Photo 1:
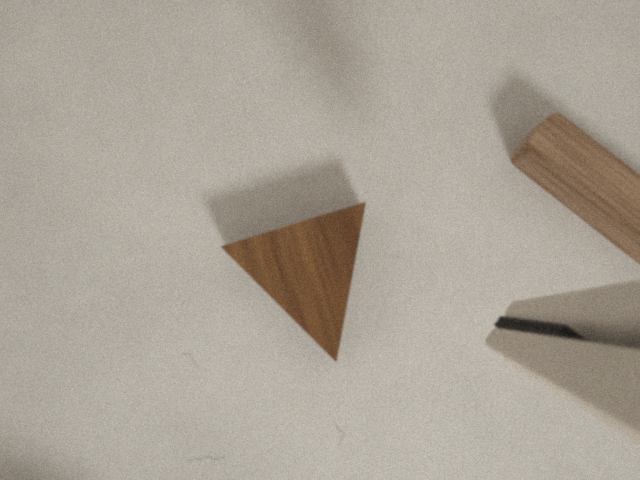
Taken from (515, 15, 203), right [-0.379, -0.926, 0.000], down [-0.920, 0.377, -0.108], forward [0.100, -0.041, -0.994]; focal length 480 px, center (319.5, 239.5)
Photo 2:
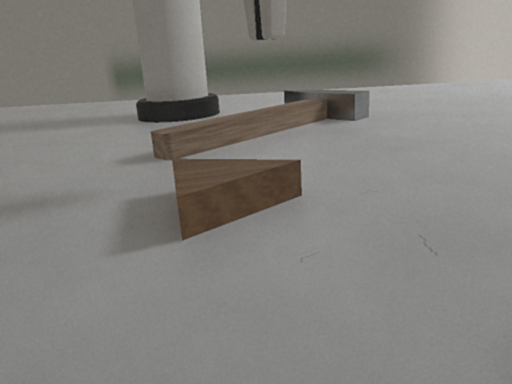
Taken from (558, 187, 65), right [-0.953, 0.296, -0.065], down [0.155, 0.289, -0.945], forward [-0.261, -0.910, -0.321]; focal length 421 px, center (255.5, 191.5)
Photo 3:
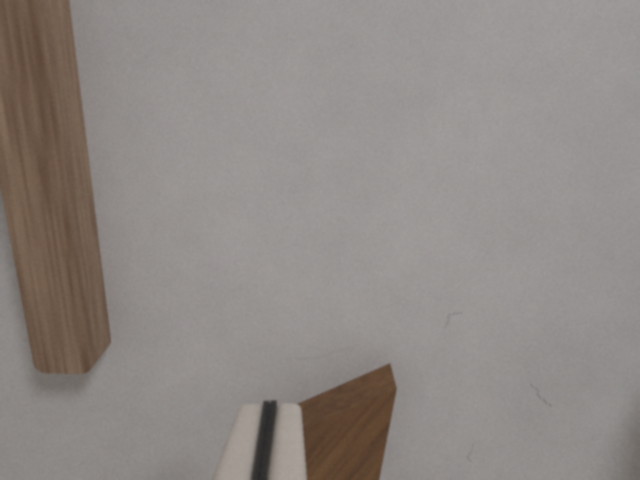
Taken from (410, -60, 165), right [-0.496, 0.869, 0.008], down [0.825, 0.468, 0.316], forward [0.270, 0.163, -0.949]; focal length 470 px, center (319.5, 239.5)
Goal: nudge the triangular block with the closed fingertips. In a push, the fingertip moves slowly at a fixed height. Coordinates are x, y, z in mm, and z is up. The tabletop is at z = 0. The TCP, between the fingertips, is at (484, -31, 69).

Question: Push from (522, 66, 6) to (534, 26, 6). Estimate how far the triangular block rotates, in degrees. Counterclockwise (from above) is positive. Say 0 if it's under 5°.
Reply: -25
